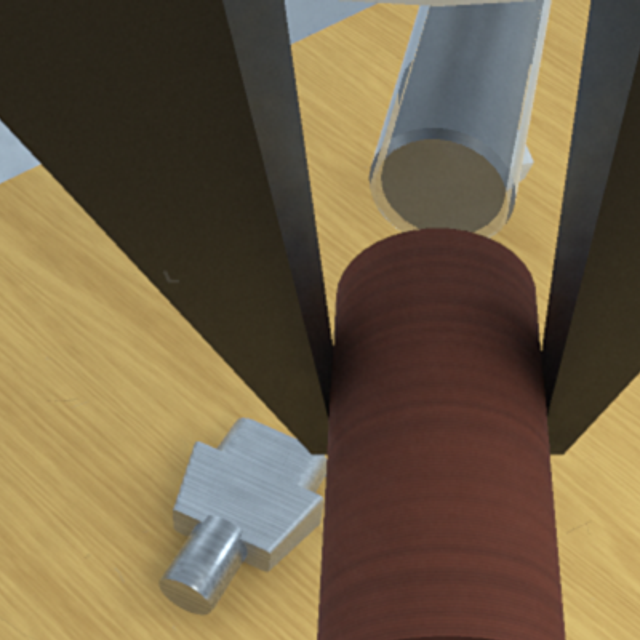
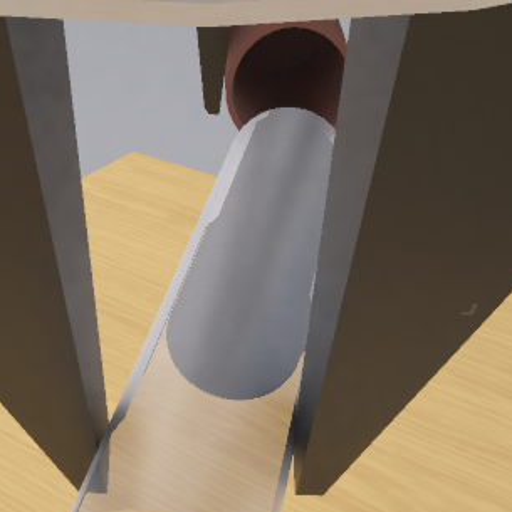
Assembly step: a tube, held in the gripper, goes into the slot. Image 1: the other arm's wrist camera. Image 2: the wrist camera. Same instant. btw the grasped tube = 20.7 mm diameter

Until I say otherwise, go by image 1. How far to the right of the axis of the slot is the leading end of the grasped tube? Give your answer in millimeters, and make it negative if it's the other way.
0.8
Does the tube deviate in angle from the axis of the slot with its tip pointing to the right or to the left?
left
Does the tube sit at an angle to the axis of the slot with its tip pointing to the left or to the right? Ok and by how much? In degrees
10 degrees left
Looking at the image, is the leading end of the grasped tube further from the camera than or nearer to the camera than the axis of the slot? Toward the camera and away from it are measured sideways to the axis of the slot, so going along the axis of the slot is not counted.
further
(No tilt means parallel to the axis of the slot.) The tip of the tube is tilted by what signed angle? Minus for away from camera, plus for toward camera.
+2°
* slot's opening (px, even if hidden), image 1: (436,302)
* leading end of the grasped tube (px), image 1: (440,196)
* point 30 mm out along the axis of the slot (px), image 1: (433,138)
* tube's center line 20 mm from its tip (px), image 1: (462,106)
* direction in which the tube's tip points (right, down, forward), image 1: [-0.16, 0.83, -0.54]
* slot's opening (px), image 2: (290,89)
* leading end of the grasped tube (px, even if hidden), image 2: (288,166)
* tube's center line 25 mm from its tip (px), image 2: (268,229)
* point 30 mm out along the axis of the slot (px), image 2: (301,149)
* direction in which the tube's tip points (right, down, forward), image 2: [0.21, -0.63, 0.75]
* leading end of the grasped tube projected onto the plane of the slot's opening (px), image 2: (281,117)
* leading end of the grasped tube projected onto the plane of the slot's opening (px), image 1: (443,331)
